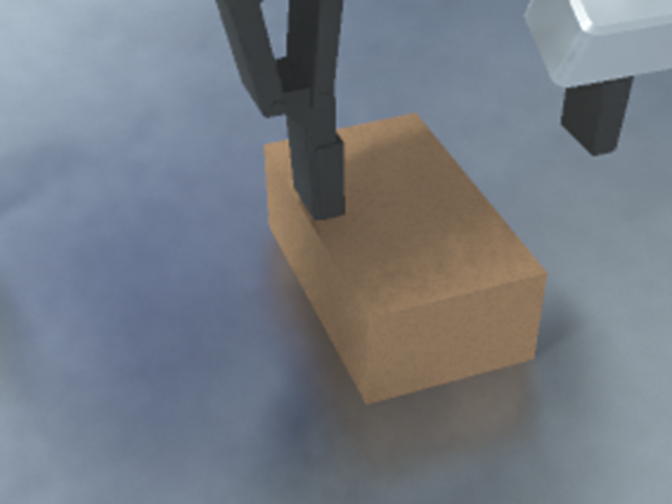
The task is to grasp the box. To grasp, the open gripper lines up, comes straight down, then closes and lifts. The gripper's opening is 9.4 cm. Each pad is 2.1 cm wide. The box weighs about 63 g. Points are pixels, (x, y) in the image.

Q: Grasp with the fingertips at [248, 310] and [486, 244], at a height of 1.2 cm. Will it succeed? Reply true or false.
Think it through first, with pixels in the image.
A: Way in: clear.
The fingers overlap it by 2.6 cm from their tips.
Width at the pads: 6.2 cm
Once gripped, the pads press on it head-on.
Weight: about 63 g
Center of mass: [393, 247], 0.5 cm horizontally from the middle of where it's gripped
The pads can hold that.
Answer: true
